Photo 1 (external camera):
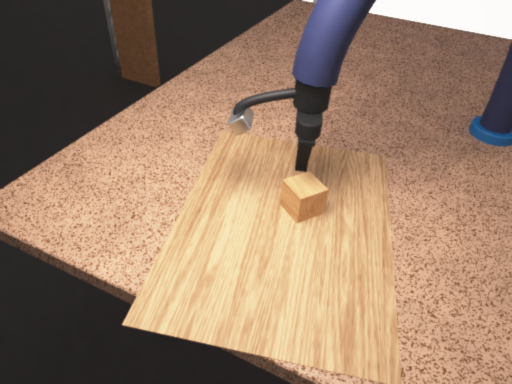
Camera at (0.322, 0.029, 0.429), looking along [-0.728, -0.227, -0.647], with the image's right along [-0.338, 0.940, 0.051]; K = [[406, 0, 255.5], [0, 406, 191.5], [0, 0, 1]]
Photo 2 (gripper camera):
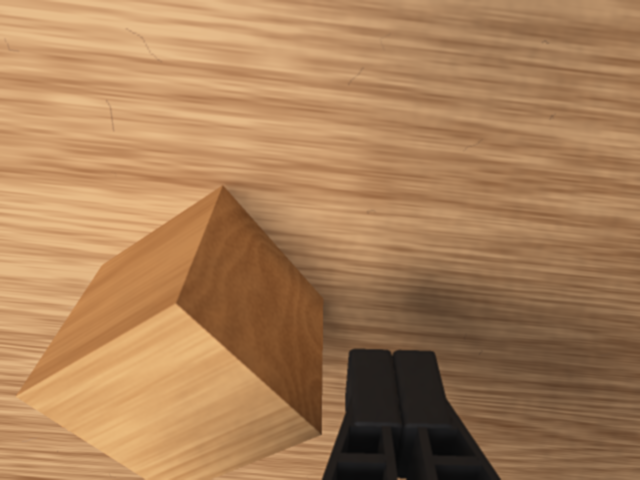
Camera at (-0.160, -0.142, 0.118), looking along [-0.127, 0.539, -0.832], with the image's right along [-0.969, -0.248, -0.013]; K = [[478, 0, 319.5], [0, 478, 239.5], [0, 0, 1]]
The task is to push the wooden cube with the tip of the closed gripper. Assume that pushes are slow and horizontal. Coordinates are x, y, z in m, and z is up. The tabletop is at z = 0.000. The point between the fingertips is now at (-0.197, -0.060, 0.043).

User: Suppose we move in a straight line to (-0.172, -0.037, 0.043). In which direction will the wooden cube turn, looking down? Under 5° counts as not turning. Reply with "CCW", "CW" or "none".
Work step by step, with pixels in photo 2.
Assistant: The push goes from (388, 376) to (267, 417).
In photo 2, it goes mostly left.
The center of mass is at (197, 338). Projected to the push's height, it's at (180, 391).
The push's line passes below the center of mass.
Pushing left, below the center of mass, turns it clockwise.
Answer: CW

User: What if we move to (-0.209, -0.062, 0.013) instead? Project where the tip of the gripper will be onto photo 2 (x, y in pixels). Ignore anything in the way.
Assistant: (421, 298)

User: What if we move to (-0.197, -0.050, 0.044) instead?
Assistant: (375, 408)

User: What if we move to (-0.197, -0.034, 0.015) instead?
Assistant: (351, 360)

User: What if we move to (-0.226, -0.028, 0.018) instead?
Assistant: (434, 397)
